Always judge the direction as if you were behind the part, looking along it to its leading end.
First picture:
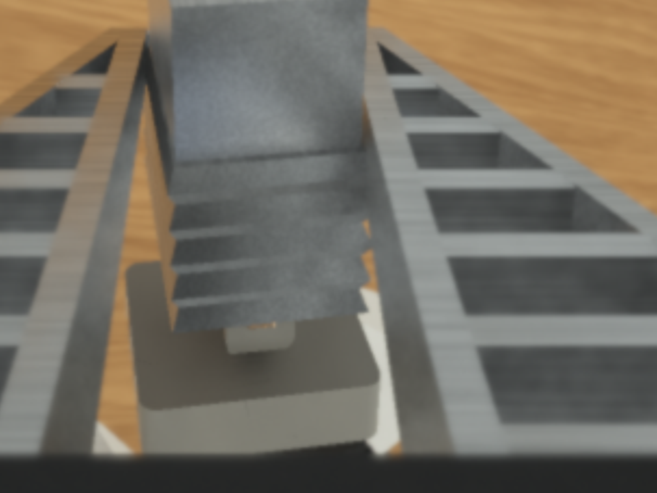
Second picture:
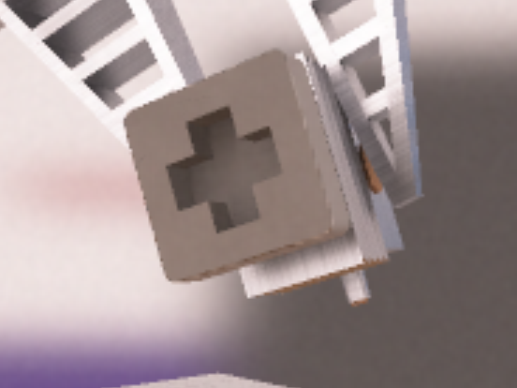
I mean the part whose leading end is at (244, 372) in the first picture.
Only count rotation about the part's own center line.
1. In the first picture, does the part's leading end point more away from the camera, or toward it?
Away
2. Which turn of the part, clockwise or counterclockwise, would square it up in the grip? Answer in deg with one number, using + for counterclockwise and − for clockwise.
-9
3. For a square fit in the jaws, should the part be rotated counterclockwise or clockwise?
Clockwise
